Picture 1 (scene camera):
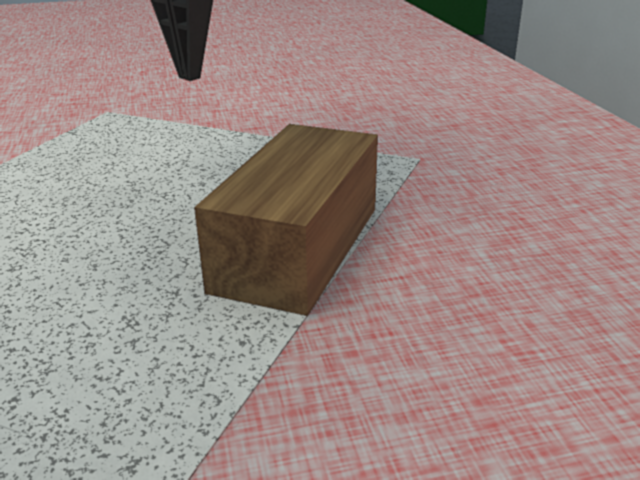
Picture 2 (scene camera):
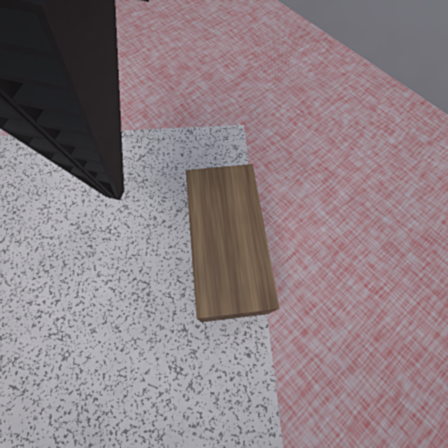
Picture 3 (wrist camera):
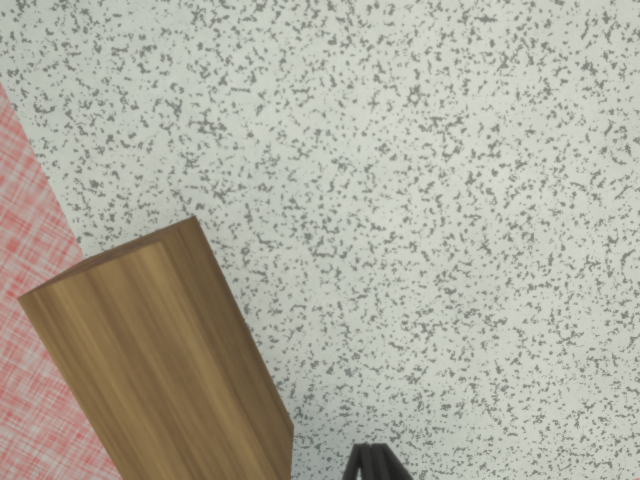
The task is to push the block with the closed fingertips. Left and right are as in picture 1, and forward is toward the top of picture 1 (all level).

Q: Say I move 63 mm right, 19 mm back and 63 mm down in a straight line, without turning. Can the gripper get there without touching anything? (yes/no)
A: no
